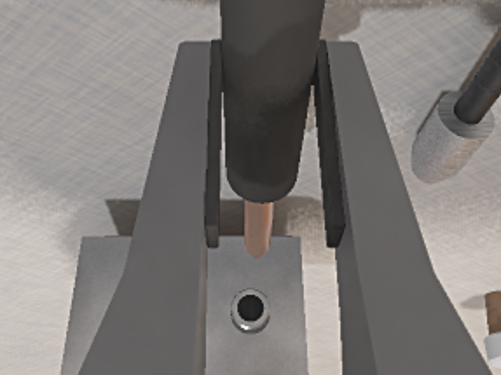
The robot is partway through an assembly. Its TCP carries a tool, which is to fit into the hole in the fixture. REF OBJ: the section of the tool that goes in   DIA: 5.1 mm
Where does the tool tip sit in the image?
[256, 257]
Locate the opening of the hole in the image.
[250, 308]
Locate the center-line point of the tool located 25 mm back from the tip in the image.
[259, 205]
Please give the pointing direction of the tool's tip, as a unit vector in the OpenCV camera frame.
[0.00, 0.60, 0.80]
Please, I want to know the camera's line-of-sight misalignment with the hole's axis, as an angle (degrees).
16.5
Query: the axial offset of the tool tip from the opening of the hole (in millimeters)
35.1
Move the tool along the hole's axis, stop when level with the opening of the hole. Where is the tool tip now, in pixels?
[253, 308]
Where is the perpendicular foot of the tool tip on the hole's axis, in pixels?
[252, 257]
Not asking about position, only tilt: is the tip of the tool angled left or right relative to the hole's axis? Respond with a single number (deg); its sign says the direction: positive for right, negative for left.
-0.2
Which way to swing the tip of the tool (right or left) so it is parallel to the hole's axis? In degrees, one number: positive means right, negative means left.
+0.2
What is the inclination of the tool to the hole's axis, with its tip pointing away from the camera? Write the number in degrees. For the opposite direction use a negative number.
0.0
